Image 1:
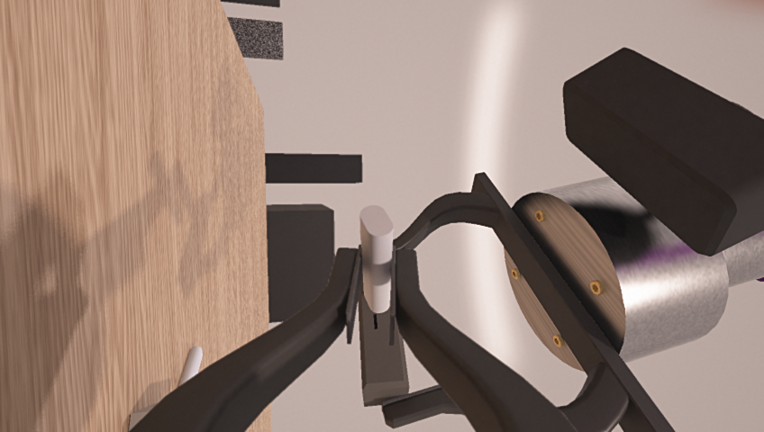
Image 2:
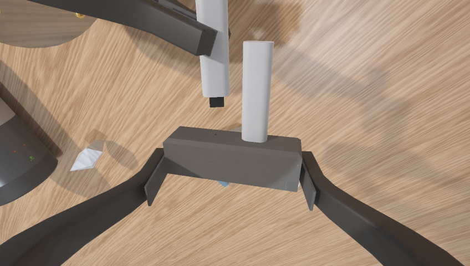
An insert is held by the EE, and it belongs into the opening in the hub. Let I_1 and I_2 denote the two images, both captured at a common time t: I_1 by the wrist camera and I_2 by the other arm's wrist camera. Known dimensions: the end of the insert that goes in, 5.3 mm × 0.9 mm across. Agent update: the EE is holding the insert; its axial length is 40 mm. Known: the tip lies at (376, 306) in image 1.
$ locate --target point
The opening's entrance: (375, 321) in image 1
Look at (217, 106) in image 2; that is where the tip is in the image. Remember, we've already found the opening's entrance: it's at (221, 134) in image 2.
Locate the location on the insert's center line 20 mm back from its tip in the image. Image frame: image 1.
(376, 269)
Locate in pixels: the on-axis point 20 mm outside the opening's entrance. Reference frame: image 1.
(374, 288)
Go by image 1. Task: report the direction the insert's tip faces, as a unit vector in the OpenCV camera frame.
[-0.01, 0.69, 0.72]
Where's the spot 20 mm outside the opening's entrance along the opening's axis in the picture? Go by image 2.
(220, 85)
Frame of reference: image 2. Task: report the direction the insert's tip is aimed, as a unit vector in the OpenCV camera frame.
[0.01, 0.90, 0.45]
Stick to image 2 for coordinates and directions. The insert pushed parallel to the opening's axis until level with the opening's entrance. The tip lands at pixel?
(218, 135)
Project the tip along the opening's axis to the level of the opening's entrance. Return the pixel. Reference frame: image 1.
(377, 324)
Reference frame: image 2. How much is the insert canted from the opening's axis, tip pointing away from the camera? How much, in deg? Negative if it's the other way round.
1
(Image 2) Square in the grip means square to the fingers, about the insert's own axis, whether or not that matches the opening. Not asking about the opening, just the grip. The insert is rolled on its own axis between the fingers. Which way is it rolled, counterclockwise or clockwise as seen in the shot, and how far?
Counterclockwise, 26°
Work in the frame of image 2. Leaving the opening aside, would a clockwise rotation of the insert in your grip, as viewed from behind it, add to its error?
No
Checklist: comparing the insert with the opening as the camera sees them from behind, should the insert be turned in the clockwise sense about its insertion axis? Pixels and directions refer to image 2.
Yes
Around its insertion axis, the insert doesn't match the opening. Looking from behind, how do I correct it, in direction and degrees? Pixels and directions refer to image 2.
Clockwise by 19°
